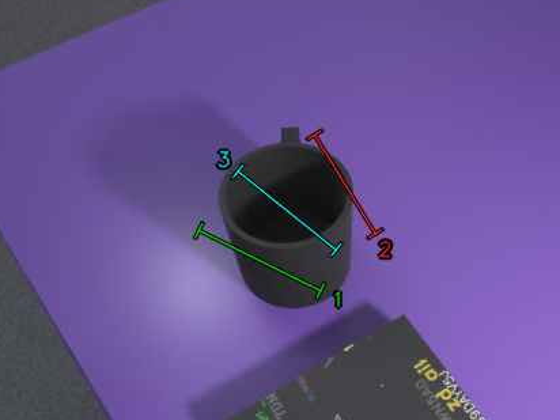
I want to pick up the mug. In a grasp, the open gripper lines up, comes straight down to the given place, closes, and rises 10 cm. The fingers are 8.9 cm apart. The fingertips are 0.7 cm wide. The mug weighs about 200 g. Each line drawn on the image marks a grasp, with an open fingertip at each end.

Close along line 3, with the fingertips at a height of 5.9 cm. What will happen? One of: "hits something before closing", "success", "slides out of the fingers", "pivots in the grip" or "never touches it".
success
